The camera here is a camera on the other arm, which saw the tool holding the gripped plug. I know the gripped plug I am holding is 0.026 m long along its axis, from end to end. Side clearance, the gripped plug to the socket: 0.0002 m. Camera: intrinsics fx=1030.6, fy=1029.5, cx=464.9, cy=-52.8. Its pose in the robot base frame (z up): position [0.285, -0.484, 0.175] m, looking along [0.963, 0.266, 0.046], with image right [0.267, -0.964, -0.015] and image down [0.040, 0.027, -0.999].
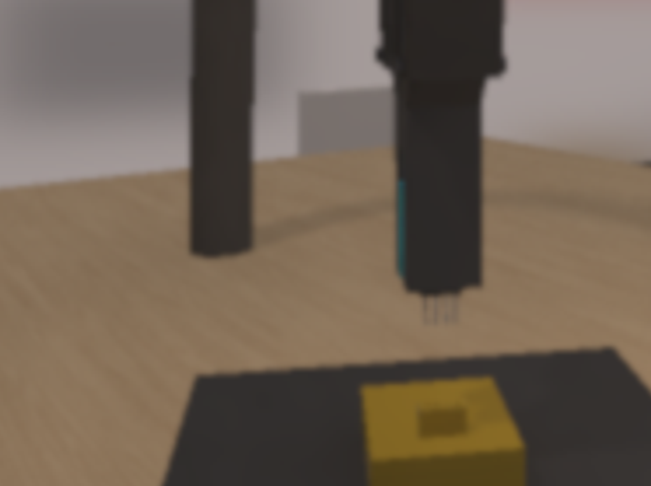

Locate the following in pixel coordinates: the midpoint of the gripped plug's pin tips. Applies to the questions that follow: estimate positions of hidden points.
[440, 324]

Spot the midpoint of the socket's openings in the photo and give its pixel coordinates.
[442, 403]

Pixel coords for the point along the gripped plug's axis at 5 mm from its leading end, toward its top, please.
[440, 304]

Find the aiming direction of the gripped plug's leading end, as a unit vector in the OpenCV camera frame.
[0.02, 1.00, -0.09]

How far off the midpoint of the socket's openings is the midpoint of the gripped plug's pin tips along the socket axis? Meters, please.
0.020 m

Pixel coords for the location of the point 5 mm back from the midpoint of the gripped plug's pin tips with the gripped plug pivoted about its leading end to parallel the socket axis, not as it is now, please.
[440, 304]

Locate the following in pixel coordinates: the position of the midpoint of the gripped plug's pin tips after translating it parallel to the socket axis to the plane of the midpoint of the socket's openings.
[441, 403]

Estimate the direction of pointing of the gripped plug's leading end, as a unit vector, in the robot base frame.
[-0.04, -0.02, -1.00]

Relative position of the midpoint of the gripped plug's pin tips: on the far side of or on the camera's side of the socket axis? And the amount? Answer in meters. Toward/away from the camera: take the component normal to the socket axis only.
Can't tell exactly from this view: somewhere between 0.003 m to the camera's side and 0.007 m to the far side. A closer look or another angle would help.

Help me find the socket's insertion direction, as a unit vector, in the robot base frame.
[0.00, 0.00, -1.00]

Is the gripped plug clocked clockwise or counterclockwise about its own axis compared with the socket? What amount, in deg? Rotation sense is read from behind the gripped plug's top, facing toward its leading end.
Unclear from this view: somewhere between 23.0° clockwise and 28.0° counterclockwise. I'd look again from closer, or from another side.
